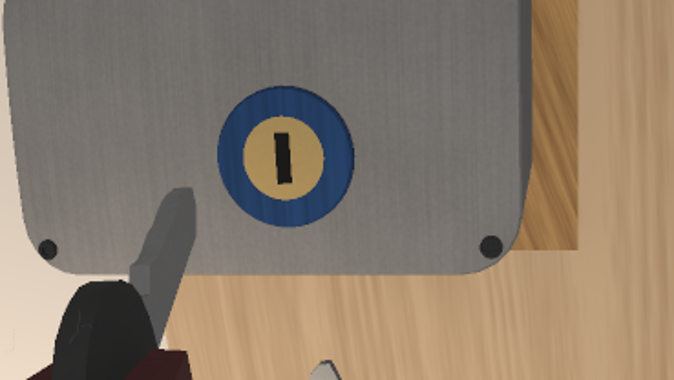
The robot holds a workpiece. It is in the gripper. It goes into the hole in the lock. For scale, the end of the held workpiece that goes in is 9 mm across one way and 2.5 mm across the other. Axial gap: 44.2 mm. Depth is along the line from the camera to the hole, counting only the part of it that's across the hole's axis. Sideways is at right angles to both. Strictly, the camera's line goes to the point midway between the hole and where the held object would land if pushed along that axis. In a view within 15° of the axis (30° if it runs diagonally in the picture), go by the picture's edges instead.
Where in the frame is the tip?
(185,196)
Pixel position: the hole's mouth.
(283,158)
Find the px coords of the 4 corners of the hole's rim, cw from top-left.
(274,132), (288,132), (292,183), (277,184)
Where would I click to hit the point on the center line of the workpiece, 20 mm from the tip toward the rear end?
(149,288)
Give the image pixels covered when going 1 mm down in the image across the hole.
5.6
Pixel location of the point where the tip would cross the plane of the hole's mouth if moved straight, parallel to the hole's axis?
(280,137)
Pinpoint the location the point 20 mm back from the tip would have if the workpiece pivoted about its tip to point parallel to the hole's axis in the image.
(119,237)
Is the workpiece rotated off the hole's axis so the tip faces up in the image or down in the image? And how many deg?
up, 20 degrees
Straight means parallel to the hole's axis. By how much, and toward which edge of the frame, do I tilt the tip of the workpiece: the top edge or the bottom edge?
20° toward the bottom edge
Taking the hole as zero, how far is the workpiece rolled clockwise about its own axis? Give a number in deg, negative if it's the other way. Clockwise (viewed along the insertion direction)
0
